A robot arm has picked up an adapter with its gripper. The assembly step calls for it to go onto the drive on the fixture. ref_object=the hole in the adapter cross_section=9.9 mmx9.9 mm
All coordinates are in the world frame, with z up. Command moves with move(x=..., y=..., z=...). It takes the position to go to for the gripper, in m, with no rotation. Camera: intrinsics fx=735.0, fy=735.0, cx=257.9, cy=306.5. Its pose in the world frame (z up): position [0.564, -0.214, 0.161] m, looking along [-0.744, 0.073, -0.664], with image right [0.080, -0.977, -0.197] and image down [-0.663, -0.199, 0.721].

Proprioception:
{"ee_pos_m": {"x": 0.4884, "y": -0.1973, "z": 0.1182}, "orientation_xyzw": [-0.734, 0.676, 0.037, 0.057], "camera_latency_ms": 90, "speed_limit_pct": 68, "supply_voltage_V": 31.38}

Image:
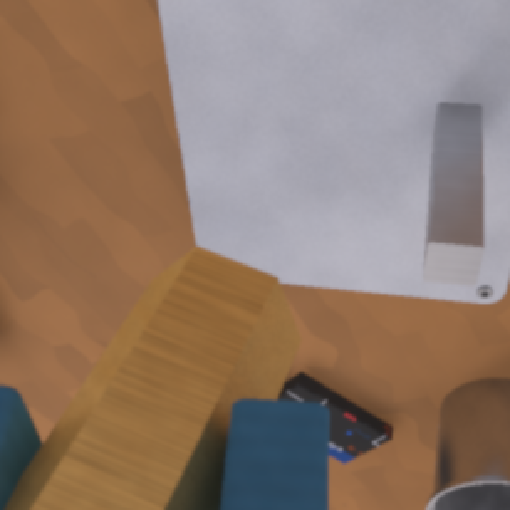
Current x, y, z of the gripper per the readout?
{"x": 0.4884, "y": -0.1973, "z": 0.1182}
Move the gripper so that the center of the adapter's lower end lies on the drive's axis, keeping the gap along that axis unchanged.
move(x=0.4761, y=-0.2315, z=0.1182)
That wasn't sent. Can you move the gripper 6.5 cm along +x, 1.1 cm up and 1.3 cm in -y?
move(x=0.5534, y=-0.2103, z=0.1292)
